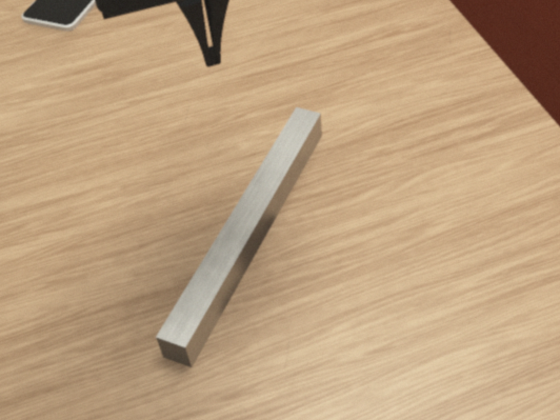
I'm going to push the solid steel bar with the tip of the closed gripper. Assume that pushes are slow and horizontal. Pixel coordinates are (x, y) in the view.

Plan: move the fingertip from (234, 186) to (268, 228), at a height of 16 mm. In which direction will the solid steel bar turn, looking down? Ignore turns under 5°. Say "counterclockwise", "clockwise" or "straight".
clockwise
